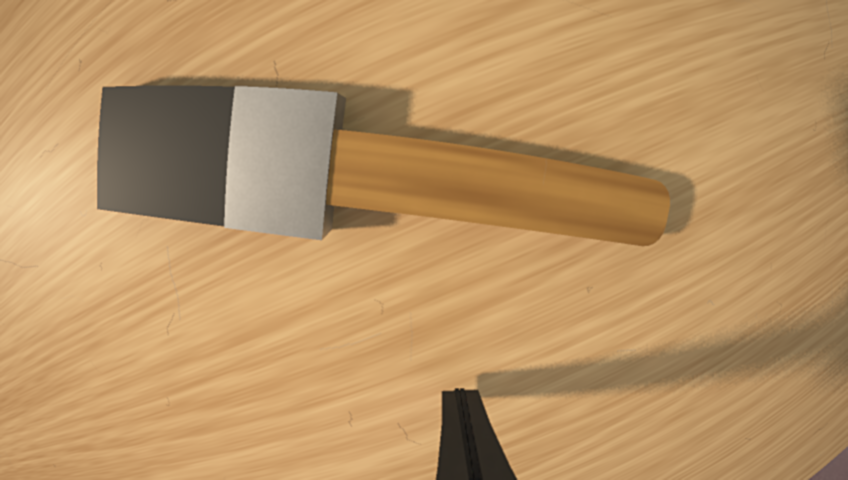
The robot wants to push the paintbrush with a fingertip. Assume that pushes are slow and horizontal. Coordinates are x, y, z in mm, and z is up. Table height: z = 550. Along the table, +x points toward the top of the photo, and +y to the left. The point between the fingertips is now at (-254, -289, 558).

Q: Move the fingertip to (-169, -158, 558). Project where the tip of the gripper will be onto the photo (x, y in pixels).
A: (48, 124)

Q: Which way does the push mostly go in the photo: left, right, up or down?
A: left

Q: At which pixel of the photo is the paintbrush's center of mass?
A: (326, 165)

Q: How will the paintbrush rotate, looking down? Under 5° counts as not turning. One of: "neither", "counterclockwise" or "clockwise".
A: clockwise
